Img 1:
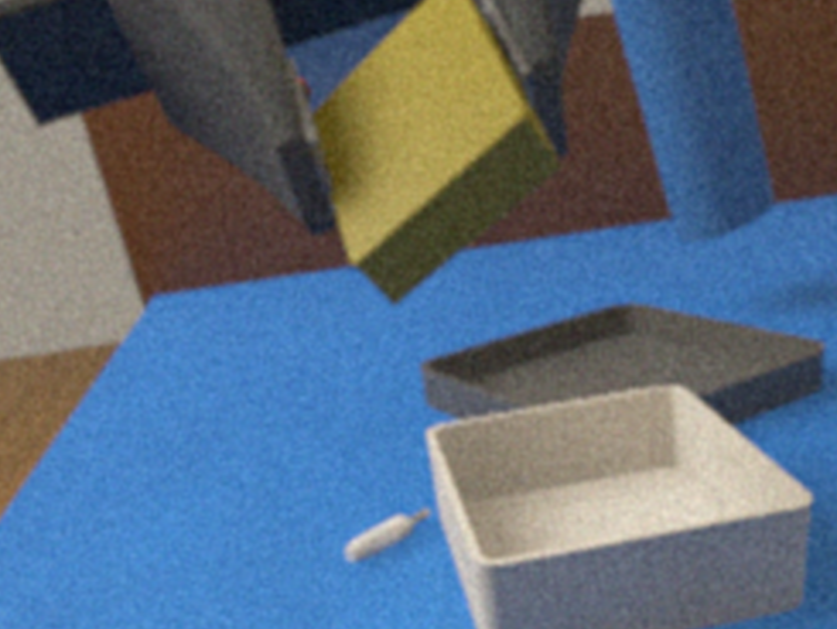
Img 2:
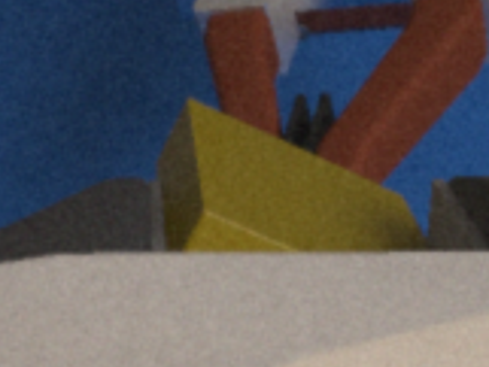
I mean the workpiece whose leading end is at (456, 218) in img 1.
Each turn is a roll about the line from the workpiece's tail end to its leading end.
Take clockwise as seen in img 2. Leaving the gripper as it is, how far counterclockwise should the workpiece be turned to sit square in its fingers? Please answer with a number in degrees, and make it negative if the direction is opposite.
25
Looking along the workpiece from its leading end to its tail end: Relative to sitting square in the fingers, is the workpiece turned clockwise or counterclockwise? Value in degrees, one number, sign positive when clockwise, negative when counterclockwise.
-25
